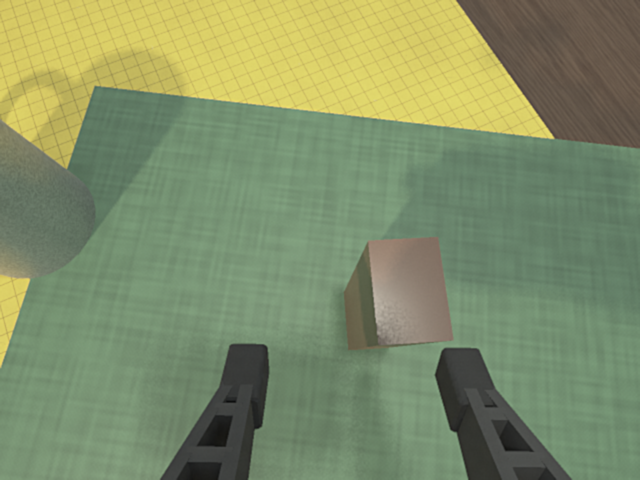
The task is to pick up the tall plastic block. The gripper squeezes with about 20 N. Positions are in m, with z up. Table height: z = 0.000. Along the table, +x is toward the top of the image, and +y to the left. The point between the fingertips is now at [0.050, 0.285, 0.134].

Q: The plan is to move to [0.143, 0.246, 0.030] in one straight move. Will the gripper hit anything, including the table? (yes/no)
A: yes

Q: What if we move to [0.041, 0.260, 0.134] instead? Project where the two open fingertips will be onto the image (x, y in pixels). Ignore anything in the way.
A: [371, 399] and [542, 402]

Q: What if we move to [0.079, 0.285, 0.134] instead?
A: [272, 246] and [428, 250]

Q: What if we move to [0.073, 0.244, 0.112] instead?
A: [406, 284] and [537, 287]
